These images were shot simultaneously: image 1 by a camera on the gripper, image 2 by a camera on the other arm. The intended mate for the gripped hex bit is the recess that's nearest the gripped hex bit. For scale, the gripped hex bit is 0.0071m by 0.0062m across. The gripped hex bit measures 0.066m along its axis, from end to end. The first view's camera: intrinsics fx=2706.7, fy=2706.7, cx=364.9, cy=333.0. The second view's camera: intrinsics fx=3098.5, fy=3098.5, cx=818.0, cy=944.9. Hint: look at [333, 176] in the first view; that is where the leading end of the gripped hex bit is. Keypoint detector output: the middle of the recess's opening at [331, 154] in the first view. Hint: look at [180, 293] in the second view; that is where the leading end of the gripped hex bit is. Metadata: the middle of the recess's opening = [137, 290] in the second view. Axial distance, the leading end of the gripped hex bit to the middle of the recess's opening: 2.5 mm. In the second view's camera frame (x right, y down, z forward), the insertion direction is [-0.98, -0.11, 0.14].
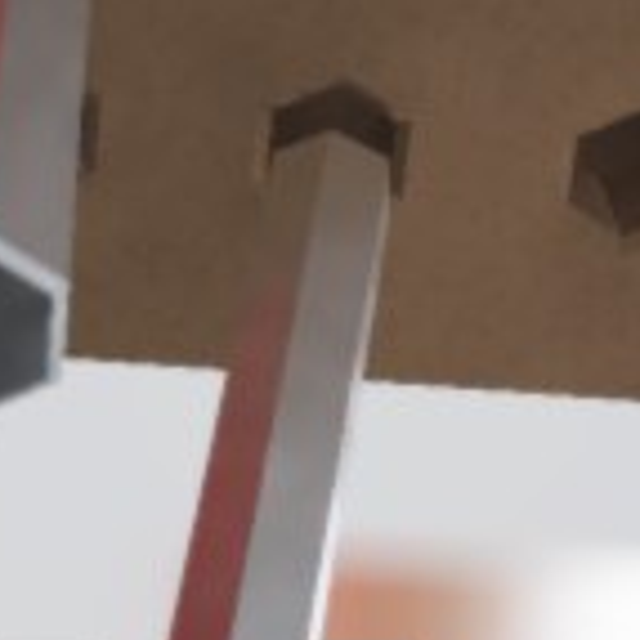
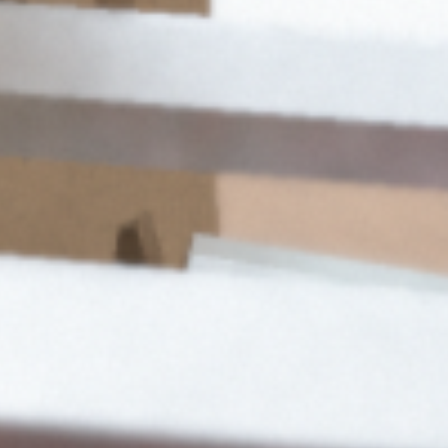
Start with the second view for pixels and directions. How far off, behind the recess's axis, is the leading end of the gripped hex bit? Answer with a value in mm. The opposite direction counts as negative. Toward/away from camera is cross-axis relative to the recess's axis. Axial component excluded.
0.2
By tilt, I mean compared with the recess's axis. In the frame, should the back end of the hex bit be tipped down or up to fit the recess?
up
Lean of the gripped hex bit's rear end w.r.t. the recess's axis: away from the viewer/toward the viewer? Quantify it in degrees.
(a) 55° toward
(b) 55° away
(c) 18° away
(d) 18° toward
c
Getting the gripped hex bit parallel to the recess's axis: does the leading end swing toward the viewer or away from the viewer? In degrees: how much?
Away, 18°
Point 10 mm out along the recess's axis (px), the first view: [341, 235]
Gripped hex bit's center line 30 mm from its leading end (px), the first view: [252, 598]
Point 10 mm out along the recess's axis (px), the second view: [304, 304]
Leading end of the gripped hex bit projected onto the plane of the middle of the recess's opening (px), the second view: [138, 289]
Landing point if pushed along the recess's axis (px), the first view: [331, 157]
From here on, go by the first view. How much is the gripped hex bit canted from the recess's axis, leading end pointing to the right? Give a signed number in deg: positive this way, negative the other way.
12
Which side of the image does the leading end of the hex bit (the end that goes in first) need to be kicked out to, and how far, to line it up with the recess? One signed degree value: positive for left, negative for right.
12°
